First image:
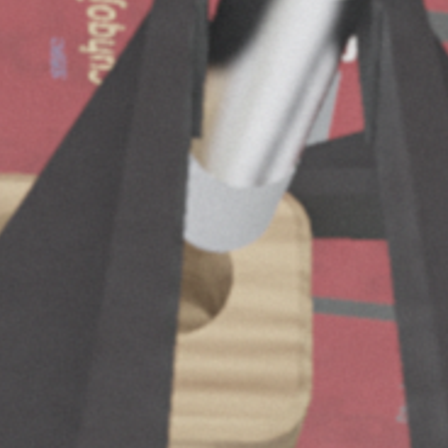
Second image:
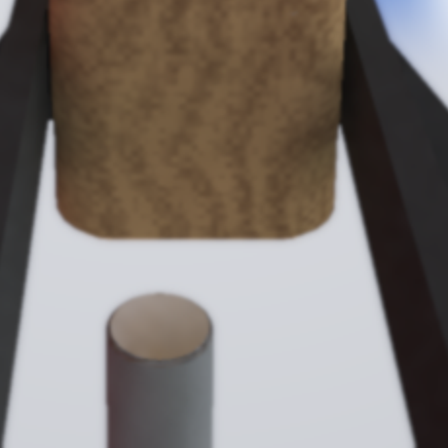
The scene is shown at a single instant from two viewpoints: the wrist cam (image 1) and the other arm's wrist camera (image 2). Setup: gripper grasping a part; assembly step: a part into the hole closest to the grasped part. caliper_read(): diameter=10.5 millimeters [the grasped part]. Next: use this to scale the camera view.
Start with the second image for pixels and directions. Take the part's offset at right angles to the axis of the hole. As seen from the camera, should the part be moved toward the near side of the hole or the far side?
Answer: far

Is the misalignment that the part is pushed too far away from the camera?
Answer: No

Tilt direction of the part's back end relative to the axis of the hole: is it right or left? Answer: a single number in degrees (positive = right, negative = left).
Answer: 0
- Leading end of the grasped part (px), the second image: [159, 324]
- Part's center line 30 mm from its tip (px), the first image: [279, 29]
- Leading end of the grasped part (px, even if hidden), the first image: [219, 195]
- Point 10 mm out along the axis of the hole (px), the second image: [169, 240]
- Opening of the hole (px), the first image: [175, 274]
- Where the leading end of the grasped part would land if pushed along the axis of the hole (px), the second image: [159, 174]
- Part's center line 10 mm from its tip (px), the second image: [159, 417]

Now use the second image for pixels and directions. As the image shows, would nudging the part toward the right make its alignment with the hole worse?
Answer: No

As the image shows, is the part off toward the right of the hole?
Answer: No
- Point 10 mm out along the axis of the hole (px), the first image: [178, 233]
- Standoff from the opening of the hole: 16.6 mm

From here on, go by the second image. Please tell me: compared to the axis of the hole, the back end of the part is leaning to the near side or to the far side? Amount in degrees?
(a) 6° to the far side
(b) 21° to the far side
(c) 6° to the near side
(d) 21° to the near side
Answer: c

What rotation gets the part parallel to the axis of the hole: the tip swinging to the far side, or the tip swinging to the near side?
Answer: Near side
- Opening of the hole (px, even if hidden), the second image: [169, 151]
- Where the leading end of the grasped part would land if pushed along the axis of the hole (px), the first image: [211, 265]

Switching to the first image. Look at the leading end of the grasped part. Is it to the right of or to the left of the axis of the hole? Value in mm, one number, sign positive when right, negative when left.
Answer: 3.4

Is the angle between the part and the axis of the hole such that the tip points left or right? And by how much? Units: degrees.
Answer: Left, 6°

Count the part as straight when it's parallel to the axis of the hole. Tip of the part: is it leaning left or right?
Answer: Left.
